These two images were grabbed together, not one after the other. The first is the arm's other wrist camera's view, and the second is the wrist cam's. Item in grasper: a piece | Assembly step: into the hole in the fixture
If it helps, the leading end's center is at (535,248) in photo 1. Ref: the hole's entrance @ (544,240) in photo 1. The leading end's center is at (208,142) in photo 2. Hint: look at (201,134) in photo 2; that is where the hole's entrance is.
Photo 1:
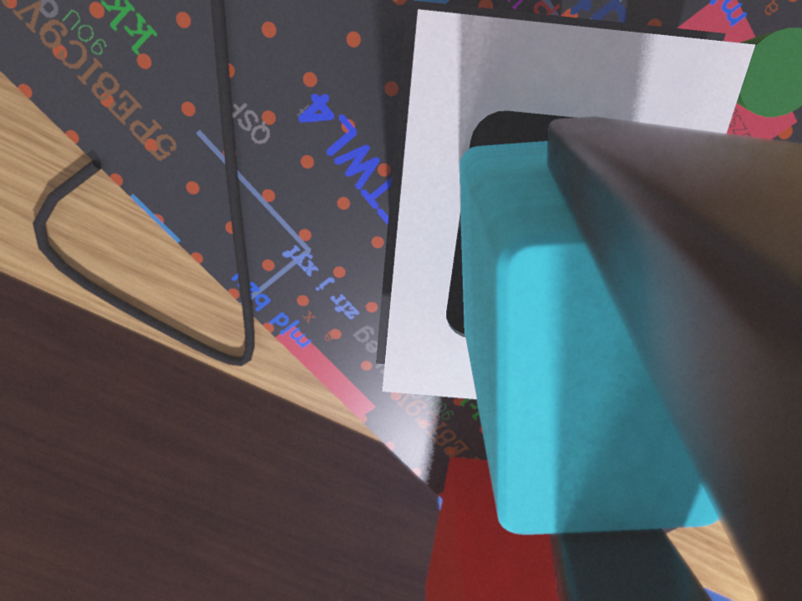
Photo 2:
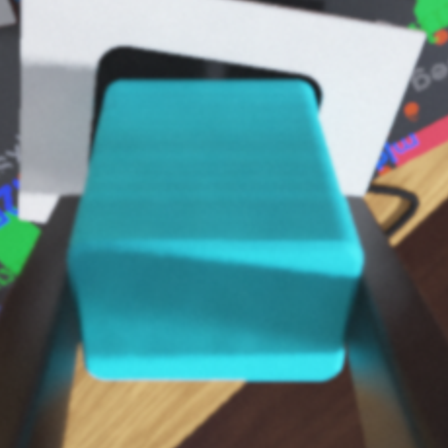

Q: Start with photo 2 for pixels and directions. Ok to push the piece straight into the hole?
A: Not yet. Twist the piece 10° clockwise, as seen from its back end. Then guide it straight in.
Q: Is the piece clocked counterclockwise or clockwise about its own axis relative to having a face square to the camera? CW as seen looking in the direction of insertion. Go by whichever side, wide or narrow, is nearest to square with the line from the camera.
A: Clockwise
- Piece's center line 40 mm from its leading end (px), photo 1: (602,361)
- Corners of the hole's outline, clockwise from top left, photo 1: (474,107), (664,126), (601,349), (442,336)
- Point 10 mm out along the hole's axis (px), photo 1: (557,259)
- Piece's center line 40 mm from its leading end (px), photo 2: (212,278)
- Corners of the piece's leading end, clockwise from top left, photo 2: (110,83), (308,83), (295,194), (120,194)
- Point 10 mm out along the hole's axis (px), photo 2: (202,161)
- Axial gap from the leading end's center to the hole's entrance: 0.0003 m
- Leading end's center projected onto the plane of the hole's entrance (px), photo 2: (208,141)
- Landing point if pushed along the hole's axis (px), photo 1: (535,247)
